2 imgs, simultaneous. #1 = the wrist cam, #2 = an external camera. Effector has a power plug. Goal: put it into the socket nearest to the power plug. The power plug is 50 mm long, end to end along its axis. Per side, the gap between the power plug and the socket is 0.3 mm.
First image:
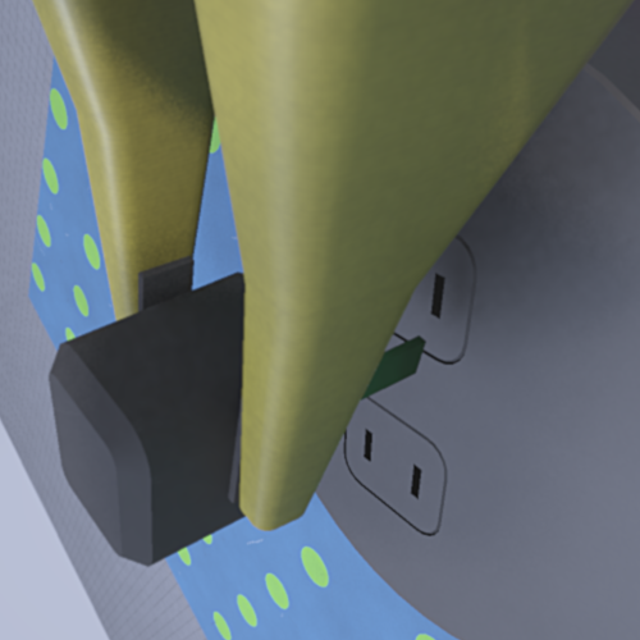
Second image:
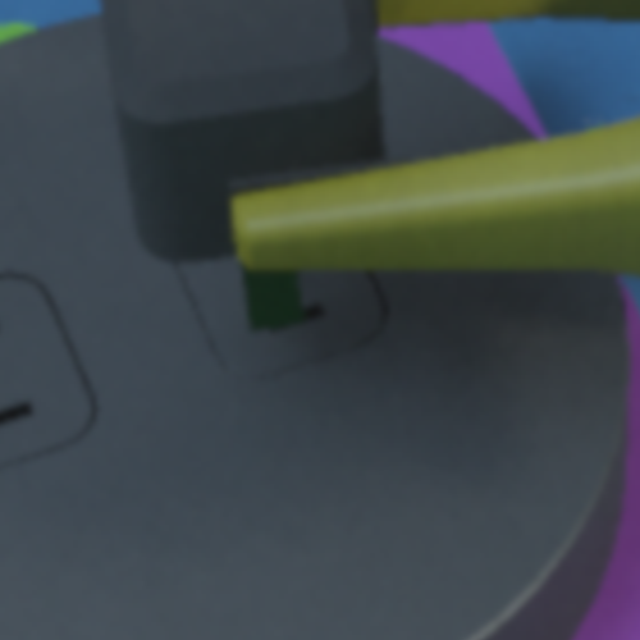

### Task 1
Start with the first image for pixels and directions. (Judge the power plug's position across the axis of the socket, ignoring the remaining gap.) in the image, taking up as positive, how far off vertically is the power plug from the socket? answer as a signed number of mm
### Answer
-5.5 mm
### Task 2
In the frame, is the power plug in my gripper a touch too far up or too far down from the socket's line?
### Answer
down
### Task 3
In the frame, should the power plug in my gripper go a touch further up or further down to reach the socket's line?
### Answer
up
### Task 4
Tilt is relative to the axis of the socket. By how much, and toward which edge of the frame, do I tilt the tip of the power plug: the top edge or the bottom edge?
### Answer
1.8° toward the bottom edge
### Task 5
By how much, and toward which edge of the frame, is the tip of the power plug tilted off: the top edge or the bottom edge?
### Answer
1.8° toward the top edge
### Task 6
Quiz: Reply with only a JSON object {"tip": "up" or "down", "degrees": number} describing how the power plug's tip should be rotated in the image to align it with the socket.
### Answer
{"tip": "down", "degrees": 1.8}
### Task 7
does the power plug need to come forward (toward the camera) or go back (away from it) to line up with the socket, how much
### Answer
back, 2.8 mm
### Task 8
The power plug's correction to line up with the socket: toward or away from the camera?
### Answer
Away
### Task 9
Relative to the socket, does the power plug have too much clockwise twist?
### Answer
Yes.
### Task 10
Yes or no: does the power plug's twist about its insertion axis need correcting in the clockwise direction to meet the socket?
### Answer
No
